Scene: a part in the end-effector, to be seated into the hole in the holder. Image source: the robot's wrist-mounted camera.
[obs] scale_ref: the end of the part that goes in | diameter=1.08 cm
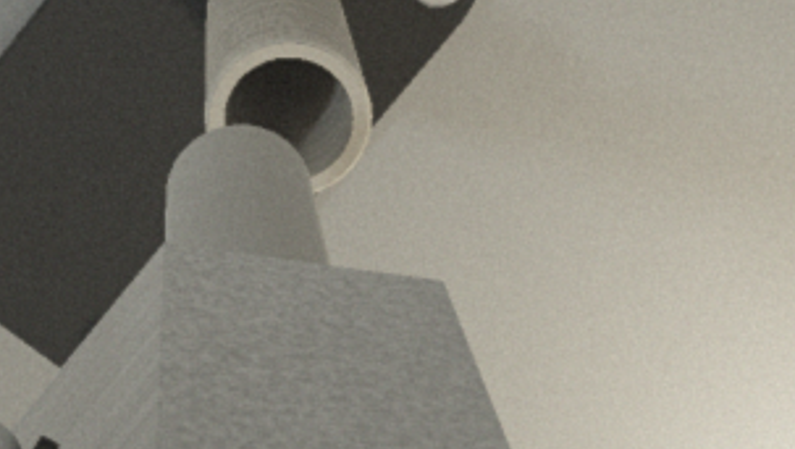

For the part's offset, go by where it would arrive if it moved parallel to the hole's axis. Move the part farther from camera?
Yes

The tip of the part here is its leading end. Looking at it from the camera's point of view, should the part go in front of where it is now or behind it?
behind

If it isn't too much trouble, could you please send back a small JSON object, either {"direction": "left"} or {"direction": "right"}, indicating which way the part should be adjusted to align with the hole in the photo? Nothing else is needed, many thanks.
{"direction": "right"}

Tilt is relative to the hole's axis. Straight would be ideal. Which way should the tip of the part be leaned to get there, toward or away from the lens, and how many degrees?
Toward the lens, 2°

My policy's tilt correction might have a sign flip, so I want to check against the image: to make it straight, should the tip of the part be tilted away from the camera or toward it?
The tip should be tilted toward the camera.

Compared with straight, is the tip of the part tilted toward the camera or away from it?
The tip is tilted 2° away from the camera.
